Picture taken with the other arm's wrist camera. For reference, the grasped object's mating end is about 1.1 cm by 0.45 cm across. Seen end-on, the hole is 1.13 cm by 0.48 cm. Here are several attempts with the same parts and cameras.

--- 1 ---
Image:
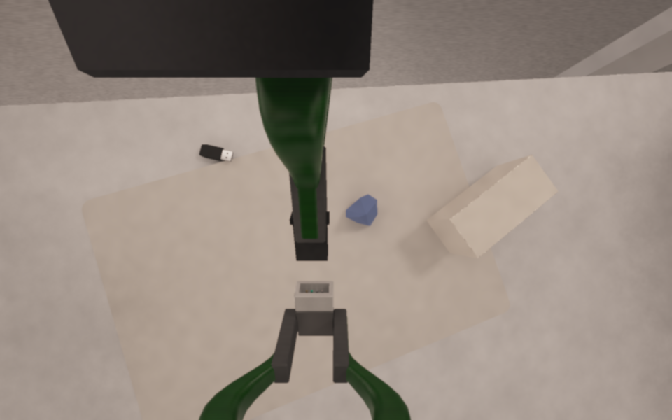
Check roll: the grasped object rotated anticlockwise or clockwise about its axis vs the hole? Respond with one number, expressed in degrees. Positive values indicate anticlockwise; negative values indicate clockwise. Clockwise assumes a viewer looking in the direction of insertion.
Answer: 0
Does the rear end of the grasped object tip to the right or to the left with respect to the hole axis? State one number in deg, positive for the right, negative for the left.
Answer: 0
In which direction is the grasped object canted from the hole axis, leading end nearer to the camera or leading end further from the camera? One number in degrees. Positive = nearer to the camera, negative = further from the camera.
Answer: 0
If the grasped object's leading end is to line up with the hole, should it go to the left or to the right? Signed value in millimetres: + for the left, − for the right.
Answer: 0
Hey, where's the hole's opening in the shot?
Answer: (314, 288)
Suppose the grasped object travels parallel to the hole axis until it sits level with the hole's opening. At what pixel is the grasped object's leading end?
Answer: (314, 288)

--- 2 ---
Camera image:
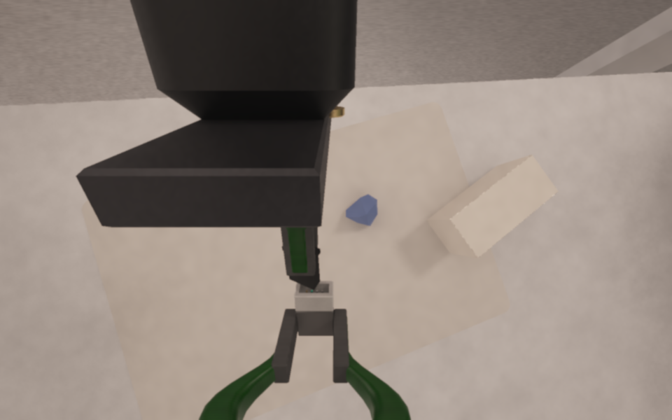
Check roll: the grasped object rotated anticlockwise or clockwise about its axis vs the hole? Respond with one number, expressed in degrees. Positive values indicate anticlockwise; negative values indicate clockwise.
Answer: -27
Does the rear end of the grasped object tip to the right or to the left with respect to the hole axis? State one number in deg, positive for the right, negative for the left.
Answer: -1
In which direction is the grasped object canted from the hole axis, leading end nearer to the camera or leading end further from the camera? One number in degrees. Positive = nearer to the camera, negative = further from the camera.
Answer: -6
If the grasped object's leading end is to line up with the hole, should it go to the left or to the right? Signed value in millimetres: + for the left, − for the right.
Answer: -3
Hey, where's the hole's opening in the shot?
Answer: (314, 288)
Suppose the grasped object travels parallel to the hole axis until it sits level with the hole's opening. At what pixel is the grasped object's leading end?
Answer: (305, 286)

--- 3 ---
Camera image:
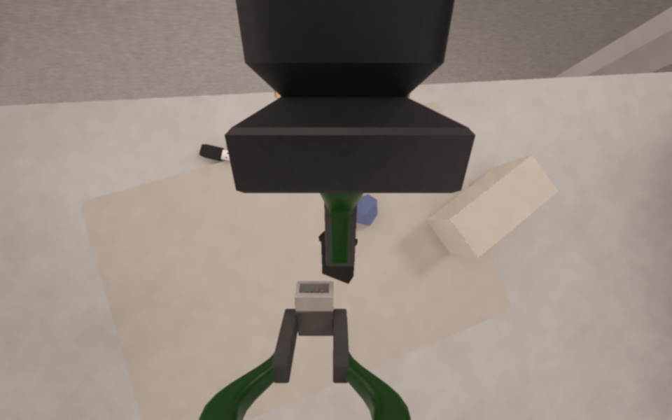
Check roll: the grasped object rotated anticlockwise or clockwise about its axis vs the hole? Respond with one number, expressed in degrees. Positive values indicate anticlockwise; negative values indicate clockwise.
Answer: -28
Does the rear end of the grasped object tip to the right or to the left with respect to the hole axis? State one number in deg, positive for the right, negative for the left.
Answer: 0
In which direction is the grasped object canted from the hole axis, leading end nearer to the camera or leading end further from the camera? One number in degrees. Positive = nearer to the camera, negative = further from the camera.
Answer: 0
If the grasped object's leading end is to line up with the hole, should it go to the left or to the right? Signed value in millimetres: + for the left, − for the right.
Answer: 9
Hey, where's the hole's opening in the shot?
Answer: (314, 288)
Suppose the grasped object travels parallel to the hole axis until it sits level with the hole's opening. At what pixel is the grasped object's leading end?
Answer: (337, 286)

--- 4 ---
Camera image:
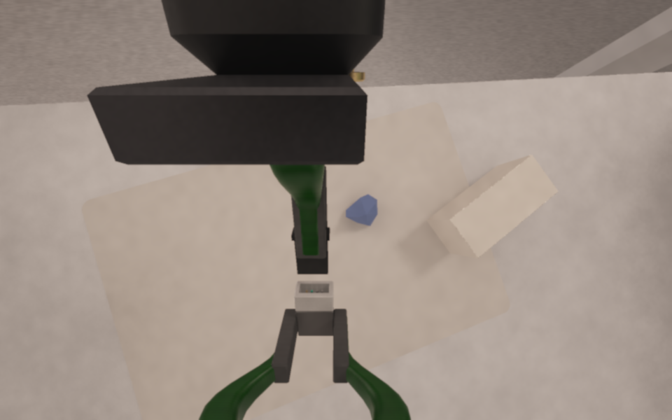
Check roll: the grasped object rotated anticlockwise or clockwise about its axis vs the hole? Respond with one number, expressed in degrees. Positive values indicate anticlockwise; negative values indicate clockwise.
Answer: 0
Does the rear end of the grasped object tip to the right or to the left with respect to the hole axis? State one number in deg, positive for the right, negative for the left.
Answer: 0
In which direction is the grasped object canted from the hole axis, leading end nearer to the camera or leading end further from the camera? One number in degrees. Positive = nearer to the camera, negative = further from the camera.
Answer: 0
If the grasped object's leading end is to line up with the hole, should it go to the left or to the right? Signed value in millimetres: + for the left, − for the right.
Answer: 0
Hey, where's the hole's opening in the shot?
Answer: (314, 288)
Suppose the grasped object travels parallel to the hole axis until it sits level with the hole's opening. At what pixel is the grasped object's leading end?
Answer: (314, 288)

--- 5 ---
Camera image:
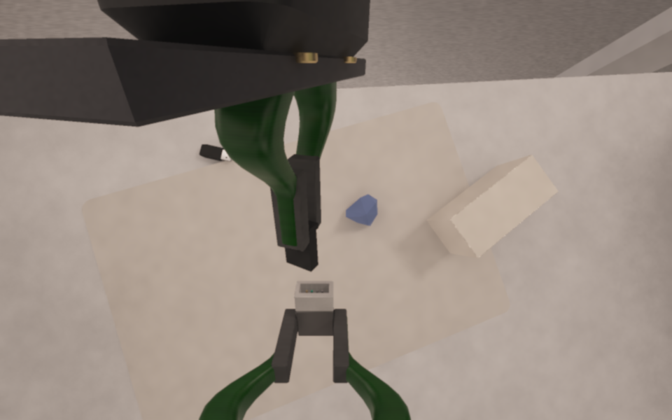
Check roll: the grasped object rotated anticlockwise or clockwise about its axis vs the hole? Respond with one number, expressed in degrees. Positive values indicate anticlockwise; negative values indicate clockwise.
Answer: -30
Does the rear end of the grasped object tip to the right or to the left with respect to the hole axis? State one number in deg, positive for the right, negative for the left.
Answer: 0
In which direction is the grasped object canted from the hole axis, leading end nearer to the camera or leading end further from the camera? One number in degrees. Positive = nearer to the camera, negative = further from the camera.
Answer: 4
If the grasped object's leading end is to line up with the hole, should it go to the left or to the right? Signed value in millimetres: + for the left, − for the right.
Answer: -4
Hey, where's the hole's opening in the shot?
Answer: (314, 288)
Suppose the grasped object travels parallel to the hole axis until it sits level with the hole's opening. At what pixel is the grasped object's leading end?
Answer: (304, 288)

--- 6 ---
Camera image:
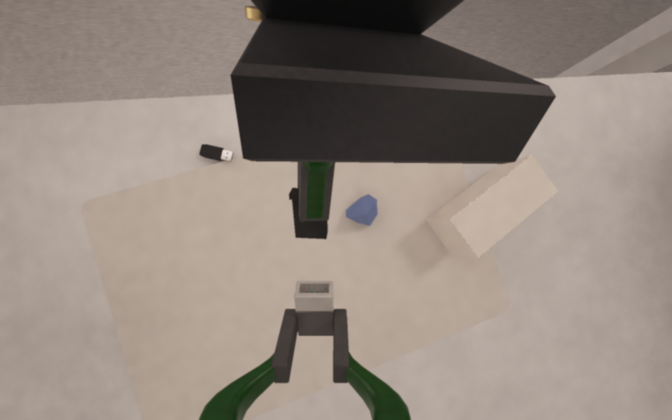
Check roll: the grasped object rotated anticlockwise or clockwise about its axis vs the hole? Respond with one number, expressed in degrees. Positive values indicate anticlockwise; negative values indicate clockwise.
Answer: -4
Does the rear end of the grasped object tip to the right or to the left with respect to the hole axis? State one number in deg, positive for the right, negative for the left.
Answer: 0
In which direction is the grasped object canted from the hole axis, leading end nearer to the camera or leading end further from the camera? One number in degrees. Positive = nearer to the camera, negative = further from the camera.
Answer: 0
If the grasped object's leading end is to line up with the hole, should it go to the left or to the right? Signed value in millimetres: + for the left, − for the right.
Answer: 0
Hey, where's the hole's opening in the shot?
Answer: (314, 288)
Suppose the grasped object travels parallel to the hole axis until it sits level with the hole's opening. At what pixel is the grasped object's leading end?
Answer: (314, 280)

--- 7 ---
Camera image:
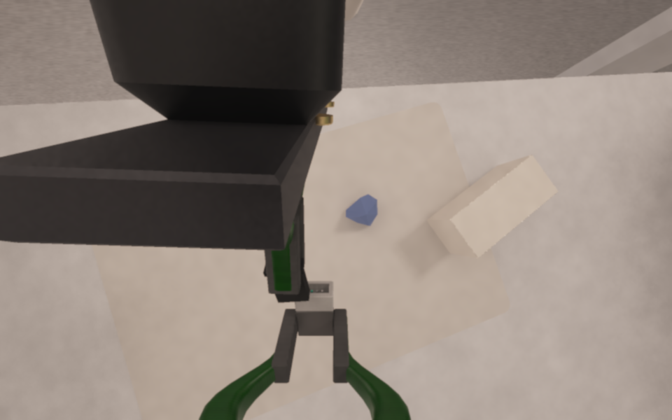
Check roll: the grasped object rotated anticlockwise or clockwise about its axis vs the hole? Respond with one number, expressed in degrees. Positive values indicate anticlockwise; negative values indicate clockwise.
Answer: 0
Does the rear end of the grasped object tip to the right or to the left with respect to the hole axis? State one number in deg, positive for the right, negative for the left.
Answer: -7
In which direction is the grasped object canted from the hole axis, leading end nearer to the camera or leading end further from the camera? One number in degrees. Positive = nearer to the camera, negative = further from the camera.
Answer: -7
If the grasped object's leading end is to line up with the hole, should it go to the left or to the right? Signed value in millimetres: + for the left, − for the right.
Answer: -7
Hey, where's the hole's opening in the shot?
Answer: (314, 288)
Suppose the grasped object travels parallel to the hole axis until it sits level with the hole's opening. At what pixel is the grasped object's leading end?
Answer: (294, 300)

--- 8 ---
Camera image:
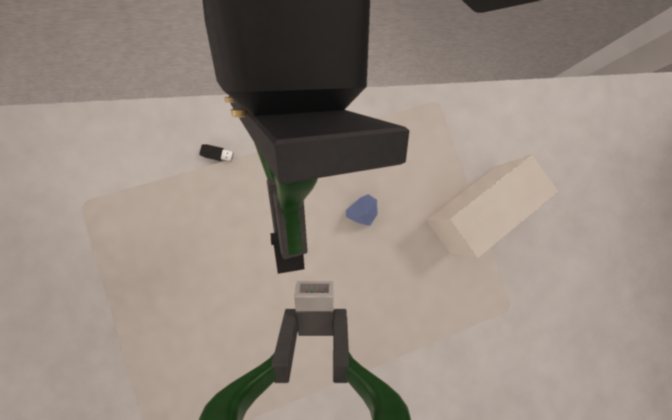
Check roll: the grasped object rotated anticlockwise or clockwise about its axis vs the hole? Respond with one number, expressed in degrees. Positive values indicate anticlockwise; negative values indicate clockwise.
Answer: 14
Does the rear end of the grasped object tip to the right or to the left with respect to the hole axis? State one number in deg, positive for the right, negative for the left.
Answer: 0
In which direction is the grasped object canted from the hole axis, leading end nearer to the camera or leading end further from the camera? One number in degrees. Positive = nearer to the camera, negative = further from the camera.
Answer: -2
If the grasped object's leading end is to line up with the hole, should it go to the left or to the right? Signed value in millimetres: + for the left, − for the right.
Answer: -9
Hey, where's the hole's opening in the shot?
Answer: (314, 288)
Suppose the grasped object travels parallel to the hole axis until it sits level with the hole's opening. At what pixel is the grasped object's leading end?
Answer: (291, 269)
